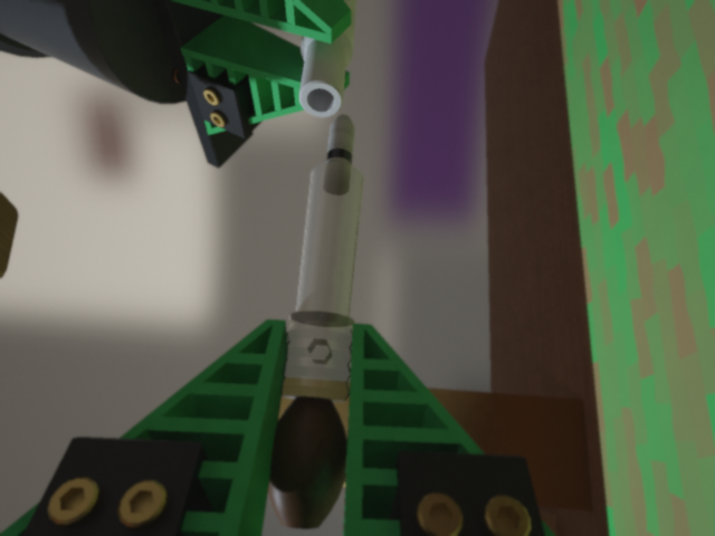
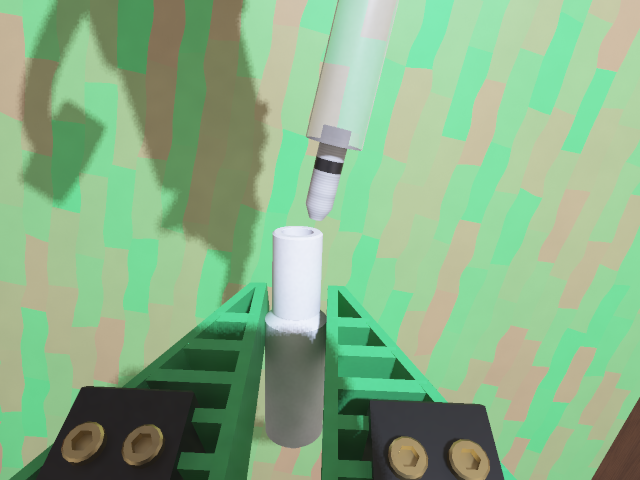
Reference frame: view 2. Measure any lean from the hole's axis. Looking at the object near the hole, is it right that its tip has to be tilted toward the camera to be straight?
Yes

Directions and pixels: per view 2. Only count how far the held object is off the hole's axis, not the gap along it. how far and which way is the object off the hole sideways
4 mm right

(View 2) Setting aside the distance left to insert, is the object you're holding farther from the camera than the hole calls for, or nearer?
Farther

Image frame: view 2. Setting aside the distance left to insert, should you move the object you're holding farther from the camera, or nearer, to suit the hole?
Nearer

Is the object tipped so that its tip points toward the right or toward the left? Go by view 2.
Its tip points toward the left.
